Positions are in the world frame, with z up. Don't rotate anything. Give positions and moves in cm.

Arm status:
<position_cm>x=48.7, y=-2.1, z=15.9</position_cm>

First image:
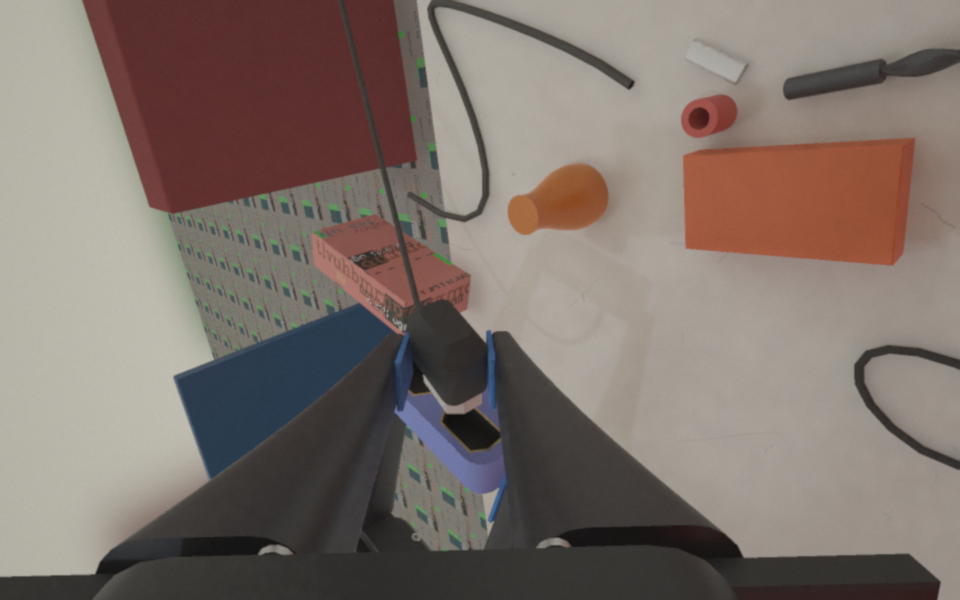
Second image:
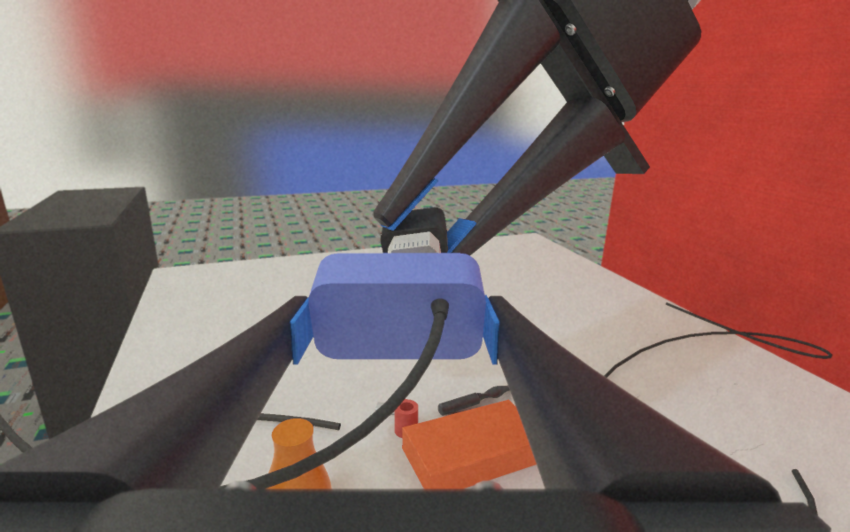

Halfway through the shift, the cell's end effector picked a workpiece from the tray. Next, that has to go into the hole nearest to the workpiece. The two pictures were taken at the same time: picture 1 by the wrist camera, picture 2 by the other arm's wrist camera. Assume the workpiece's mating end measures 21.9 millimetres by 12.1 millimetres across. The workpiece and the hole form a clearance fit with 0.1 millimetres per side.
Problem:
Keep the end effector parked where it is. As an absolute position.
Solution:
x=48.7, y=-2.1, z=15.9
